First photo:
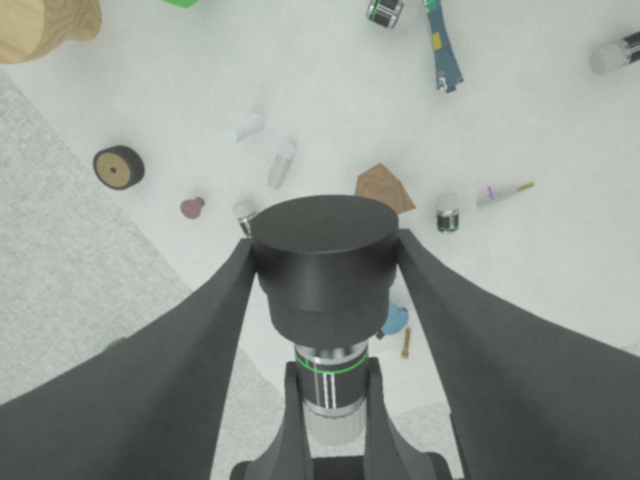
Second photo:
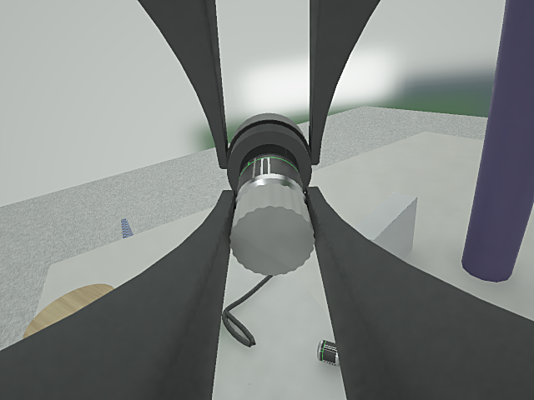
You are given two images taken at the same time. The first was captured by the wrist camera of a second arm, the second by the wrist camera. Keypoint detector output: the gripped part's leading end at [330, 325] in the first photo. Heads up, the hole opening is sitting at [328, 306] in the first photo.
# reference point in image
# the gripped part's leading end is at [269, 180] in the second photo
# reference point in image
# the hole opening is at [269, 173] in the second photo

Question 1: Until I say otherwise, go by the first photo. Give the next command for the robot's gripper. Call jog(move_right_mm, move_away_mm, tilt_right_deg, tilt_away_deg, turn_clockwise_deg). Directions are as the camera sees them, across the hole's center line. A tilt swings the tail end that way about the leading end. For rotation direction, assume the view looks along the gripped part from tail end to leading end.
jog(0.0, 0.0, 0, 0, 0)
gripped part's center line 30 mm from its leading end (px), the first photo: [334, 401]
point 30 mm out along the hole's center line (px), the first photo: [333, 387]
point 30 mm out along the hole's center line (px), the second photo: [271, 215]
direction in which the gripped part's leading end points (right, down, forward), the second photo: [-0.01, -0.46, 0.89]
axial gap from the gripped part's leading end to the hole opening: 6.1 mm
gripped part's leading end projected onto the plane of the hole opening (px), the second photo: [269, 173]
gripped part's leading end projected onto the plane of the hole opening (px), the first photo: [328, 306]
